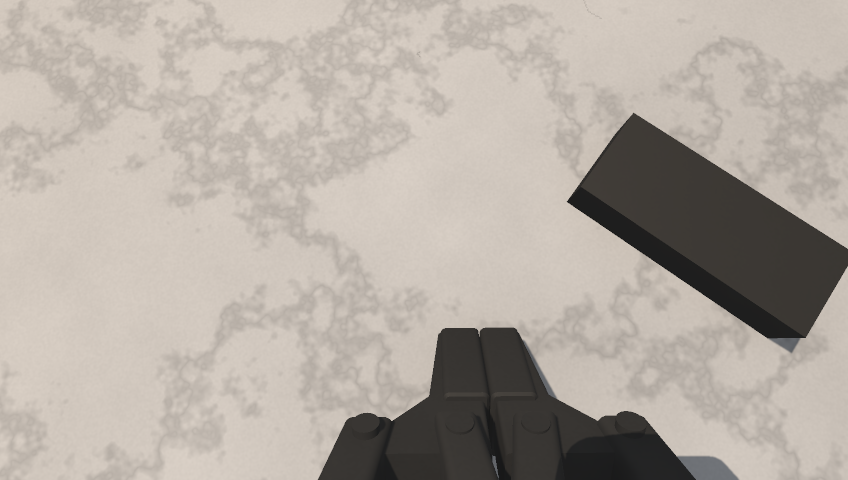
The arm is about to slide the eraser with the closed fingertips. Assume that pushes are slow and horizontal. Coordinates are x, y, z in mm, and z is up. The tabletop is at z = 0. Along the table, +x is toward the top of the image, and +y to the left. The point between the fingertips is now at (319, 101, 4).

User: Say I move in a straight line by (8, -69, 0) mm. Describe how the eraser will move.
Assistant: It slides, and turns counterclockwise by about 20° (seen from above).
